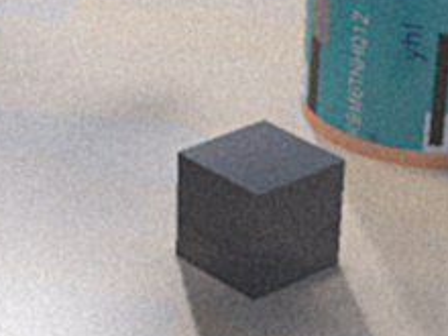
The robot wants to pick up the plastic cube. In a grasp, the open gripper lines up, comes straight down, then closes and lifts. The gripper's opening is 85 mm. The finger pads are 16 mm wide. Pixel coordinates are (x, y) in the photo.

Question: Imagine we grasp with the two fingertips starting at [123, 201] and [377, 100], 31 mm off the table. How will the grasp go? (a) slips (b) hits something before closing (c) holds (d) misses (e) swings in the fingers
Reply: d
